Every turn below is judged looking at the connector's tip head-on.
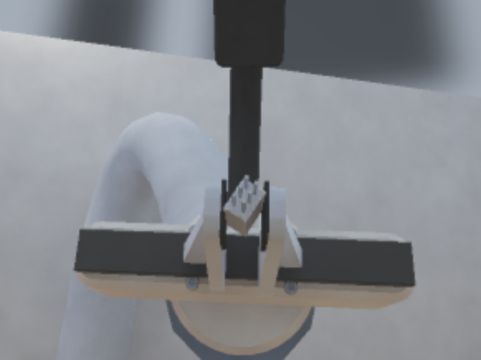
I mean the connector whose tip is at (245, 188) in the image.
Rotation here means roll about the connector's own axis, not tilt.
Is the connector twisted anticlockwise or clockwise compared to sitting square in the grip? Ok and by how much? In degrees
Clockwise, 31°
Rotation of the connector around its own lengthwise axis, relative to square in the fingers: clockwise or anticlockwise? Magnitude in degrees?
Clockwise, 31°
